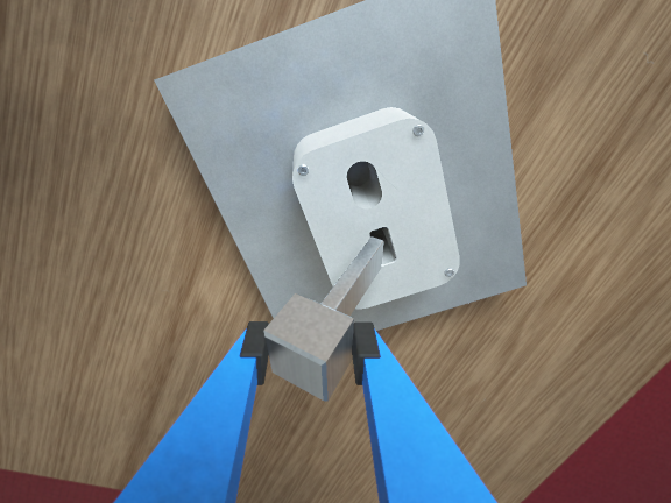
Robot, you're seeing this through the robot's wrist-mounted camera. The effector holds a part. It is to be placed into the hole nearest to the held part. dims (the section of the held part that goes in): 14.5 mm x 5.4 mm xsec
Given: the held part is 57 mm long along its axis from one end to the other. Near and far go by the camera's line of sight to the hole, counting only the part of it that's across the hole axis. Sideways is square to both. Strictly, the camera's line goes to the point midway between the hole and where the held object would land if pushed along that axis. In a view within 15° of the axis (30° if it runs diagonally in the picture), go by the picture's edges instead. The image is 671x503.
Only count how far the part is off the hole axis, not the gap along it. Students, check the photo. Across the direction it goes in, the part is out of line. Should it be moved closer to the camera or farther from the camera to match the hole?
Farther

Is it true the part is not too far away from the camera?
Yes

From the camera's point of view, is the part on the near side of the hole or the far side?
The near side.

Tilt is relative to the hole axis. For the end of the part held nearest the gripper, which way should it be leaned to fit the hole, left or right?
right

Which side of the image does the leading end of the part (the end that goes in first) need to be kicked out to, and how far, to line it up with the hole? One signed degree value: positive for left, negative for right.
36°

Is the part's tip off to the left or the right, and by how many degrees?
The right, 36°

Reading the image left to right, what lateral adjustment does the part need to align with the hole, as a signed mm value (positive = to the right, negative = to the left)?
+3 mm

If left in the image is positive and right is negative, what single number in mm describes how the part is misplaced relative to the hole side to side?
+3 mm

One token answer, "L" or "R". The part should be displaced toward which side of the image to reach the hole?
R

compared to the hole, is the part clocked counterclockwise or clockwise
clockwise
